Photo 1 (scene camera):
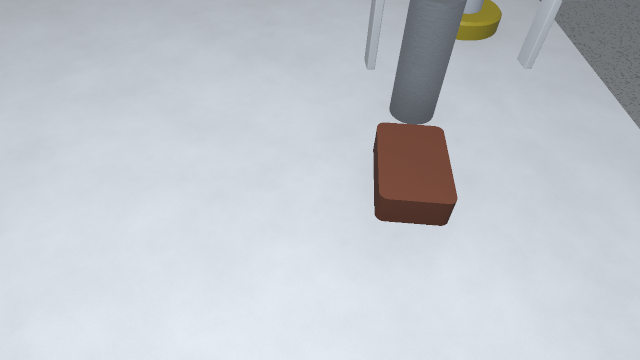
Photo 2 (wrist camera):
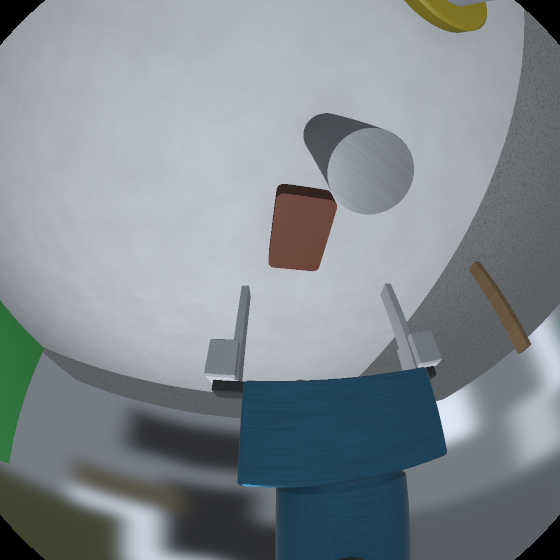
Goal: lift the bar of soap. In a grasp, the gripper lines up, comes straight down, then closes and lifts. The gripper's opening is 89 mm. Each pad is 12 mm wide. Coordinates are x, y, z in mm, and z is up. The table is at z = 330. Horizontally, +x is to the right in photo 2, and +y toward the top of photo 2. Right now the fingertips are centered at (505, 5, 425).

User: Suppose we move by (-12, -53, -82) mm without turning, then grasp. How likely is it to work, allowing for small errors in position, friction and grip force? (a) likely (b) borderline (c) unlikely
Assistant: c

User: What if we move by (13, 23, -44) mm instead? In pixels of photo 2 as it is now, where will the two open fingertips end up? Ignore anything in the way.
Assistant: (270, 224) and (386, 227)

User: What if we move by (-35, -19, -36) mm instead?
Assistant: (215, 275) and (322, 274)
